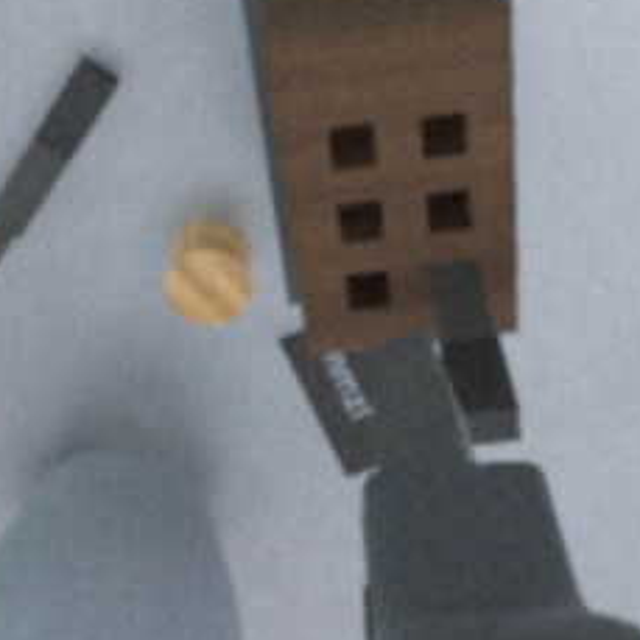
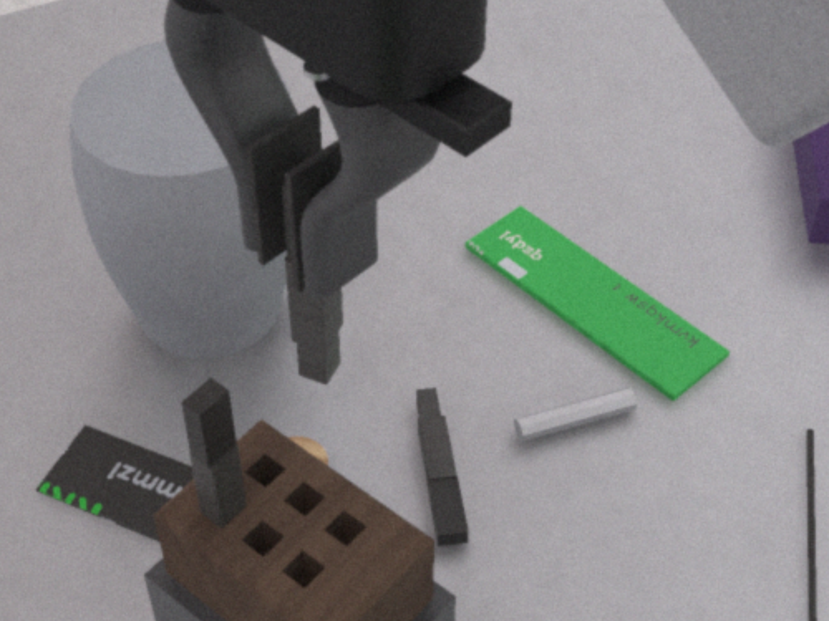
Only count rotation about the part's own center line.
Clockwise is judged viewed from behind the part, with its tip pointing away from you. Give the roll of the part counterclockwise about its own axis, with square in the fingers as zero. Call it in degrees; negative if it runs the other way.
20
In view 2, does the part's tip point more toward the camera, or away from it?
away
